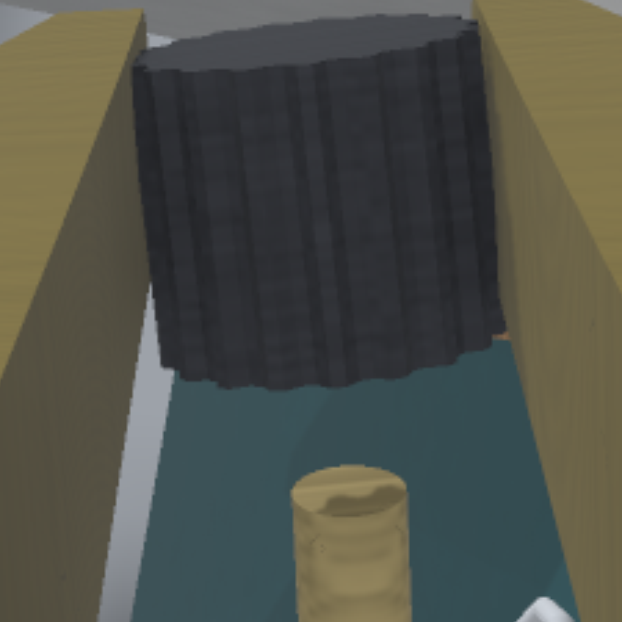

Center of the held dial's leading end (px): (333, 337)
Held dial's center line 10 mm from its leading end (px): (316, 180)
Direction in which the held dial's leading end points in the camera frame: [0.11, 0.98, 0.14]
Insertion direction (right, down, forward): [0.05, 0.97, 0.25]
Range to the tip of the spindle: 14.0 cm
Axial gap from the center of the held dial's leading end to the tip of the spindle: 12.1 mm
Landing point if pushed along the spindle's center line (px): (341, 516)
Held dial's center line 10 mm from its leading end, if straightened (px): (326, 184)

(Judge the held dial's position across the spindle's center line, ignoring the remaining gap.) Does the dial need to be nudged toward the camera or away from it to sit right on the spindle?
Away from it

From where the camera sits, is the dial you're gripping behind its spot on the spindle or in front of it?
In front

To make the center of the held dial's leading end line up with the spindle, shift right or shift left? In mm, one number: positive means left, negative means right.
-0.6

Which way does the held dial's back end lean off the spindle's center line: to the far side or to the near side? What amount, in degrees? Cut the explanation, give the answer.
Far side, 6 deg

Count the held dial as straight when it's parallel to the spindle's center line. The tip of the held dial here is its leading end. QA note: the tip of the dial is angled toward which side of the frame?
Right

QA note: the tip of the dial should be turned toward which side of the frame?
Left
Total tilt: 7 deg
